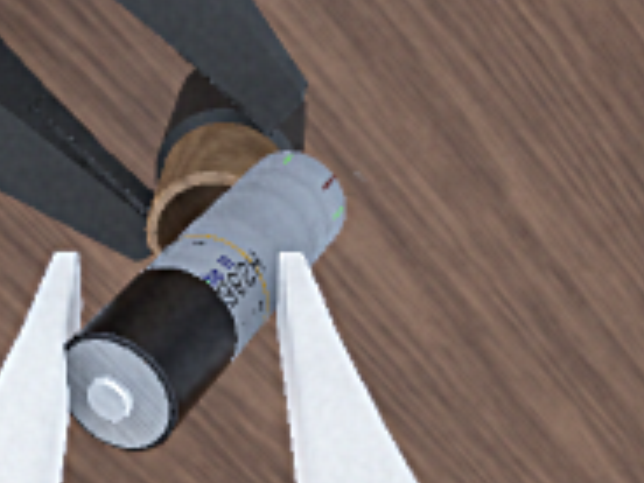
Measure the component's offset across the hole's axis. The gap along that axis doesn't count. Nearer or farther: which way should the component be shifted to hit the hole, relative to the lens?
Farther

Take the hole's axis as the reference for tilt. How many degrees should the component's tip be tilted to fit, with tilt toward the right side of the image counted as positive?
-19.1°

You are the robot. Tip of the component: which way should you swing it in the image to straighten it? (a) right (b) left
b

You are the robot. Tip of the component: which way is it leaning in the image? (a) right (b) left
a

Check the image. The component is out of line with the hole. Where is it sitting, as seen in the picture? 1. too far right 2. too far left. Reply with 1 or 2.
1

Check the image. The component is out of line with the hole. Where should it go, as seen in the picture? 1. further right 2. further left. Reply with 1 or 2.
2
